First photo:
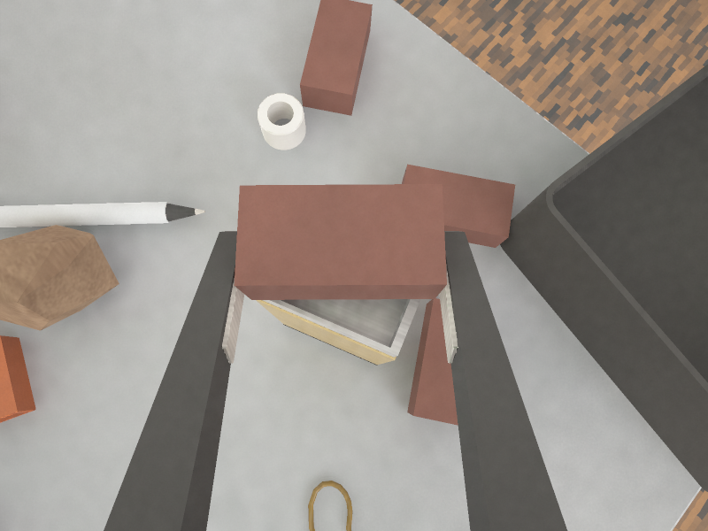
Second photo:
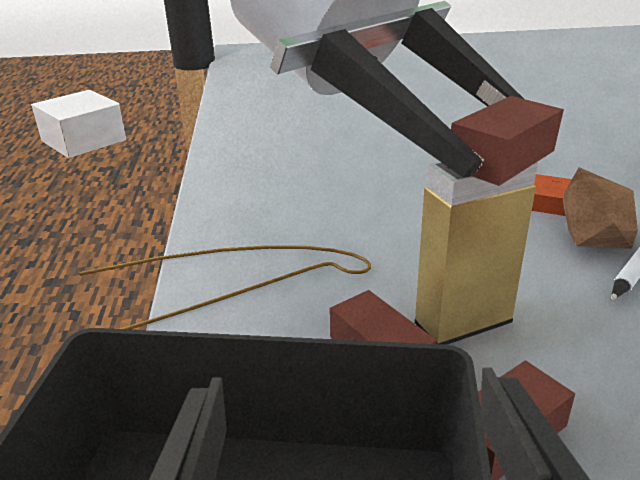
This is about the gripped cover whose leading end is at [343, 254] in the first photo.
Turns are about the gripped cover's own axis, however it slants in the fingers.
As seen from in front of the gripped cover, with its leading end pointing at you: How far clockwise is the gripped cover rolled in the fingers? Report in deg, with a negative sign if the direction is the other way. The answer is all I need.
0

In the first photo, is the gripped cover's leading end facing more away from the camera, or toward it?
Away
